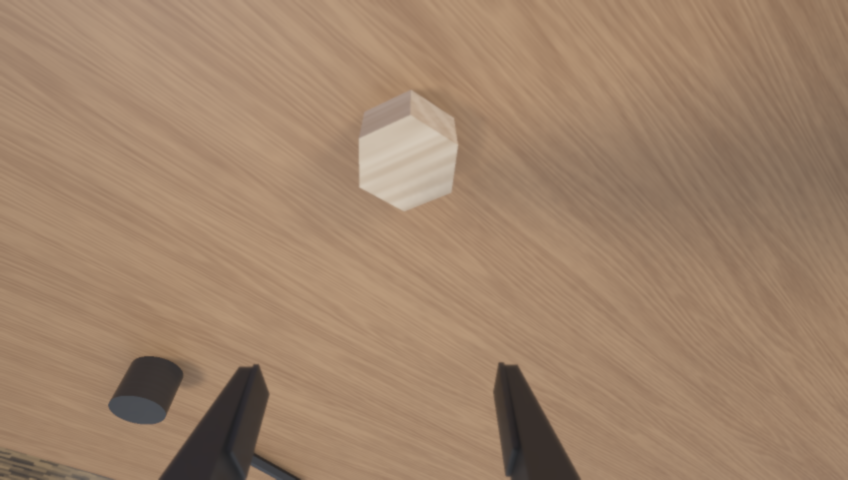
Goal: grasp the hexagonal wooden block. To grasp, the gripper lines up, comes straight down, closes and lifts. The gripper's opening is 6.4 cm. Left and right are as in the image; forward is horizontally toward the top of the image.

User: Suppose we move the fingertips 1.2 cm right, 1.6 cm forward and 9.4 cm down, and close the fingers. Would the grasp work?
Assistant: Yes.

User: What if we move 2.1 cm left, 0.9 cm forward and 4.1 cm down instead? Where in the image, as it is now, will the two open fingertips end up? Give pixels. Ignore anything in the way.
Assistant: (227, 257) and (419, 256)

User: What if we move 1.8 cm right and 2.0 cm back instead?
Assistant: (339, 416) and (548, 414)

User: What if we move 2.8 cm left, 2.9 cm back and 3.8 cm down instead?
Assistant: (232, 337) and (401, 336)

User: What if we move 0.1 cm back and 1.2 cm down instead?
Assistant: (275, 344) and (489, 343)

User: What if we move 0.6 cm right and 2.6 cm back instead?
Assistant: (303, 426) and (507, 424)

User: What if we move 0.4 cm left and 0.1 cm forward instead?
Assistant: (248, 376) and (479, 375)

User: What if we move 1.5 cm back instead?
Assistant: (275, 407) and (490, 405)
